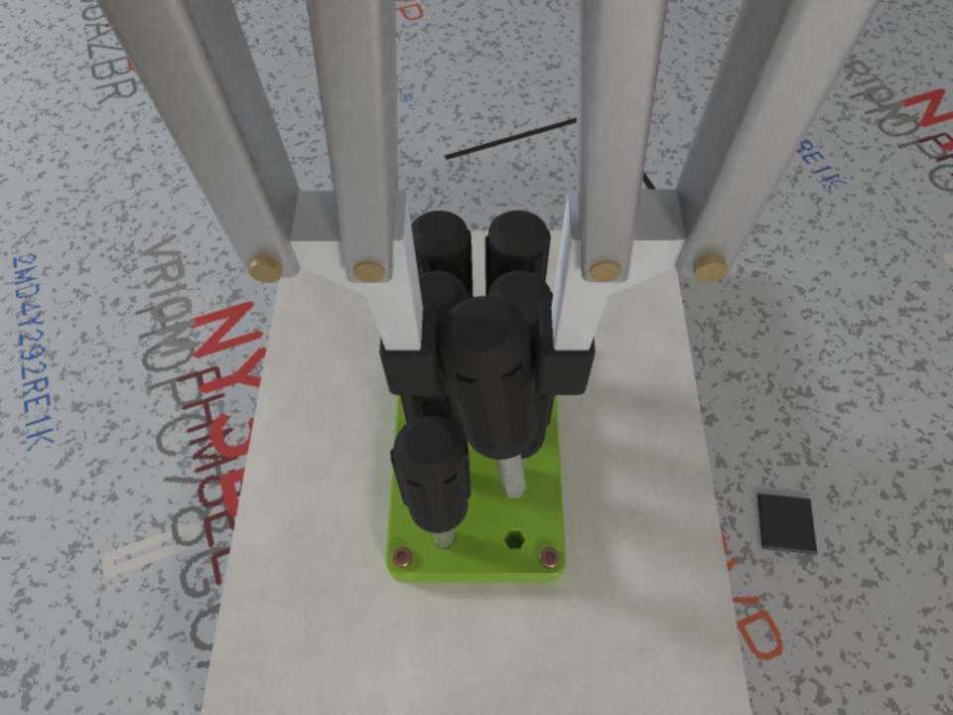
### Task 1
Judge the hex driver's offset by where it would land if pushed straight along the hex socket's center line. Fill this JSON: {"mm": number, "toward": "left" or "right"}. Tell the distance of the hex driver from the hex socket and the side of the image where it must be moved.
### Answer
{"mm": 2, "toward": "right"}
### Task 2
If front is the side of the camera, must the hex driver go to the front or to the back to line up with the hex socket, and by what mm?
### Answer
To the front, 2 mm.
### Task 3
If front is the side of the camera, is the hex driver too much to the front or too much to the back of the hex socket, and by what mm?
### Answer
Too much to the back, 2 mm.
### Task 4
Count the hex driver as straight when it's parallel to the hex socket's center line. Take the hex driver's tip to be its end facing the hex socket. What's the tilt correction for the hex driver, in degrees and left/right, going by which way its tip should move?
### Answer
6° left
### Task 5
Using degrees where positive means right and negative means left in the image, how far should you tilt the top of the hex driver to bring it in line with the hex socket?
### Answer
6°
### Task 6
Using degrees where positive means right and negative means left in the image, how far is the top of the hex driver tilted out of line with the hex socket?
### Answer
-6°
